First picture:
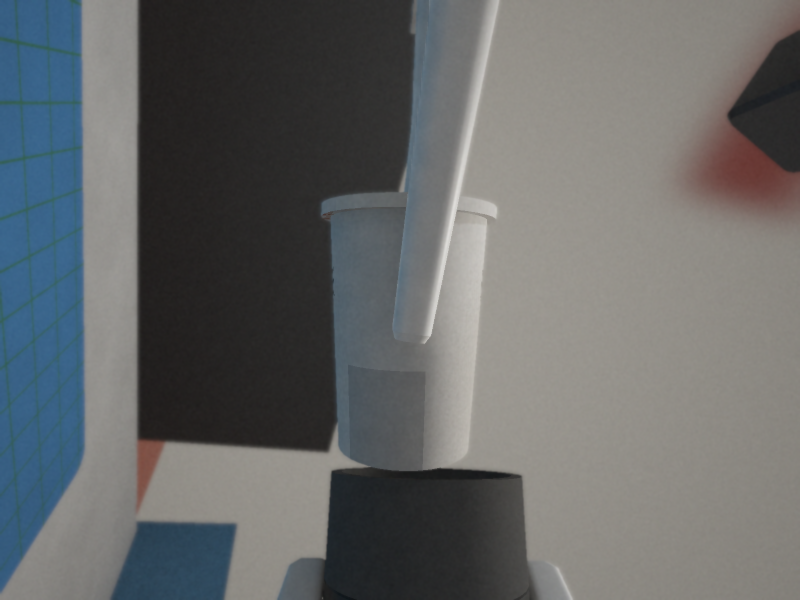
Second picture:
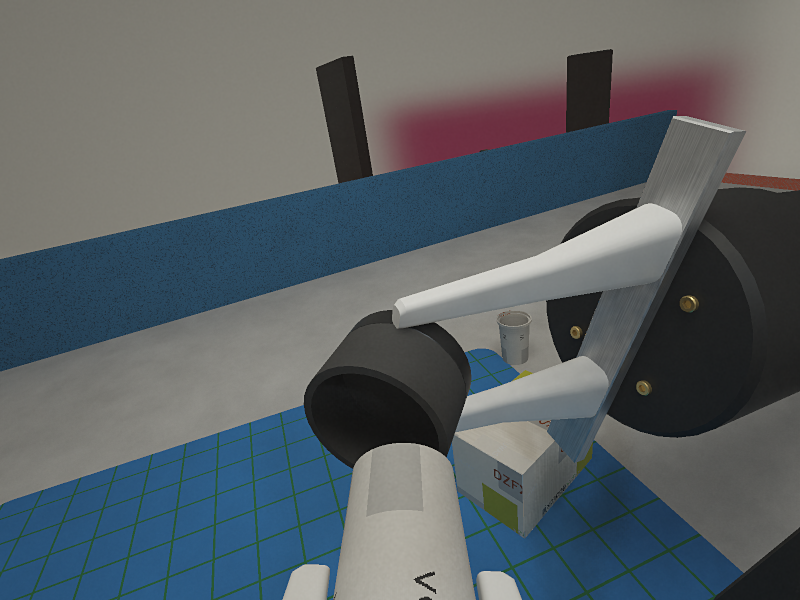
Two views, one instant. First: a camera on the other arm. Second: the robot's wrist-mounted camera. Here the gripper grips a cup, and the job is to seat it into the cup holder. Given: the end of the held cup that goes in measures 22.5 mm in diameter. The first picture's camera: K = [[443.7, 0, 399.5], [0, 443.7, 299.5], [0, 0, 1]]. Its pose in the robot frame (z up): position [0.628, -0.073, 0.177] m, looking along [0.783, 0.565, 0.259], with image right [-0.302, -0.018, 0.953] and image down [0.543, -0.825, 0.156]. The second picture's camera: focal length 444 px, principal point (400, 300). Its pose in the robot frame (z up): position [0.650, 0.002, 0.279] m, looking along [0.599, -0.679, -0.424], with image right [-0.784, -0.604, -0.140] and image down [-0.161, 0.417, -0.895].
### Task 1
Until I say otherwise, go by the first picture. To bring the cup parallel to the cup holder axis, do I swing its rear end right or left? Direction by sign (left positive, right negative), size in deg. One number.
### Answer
0.9
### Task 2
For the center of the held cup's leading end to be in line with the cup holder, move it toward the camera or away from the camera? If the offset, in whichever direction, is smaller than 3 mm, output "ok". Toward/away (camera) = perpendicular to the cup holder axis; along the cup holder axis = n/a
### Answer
away
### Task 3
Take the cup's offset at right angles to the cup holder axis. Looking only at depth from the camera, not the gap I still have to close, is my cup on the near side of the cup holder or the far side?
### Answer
It's on the near side.
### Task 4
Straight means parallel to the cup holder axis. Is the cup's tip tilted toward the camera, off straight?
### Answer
No.
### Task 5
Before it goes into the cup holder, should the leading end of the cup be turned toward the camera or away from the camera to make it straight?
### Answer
toward
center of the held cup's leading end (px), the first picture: (403, 442)
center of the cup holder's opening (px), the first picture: (425, 472)
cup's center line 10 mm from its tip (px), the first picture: (404, 386)
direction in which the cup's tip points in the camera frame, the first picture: [-0.02, 1.00, 0.05]
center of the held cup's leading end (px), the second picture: (403, 475)
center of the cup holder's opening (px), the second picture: (372, 428)
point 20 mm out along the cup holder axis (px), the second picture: (331, 502)
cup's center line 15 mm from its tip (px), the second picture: (403, 544)
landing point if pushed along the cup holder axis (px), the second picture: (410, 457)
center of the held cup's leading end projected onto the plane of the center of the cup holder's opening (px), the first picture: (402, 475)
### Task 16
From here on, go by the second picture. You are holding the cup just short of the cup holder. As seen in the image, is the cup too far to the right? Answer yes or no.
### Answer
Yes
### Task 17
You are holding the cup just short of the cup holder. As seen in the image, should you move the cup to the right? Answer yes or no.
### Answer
No
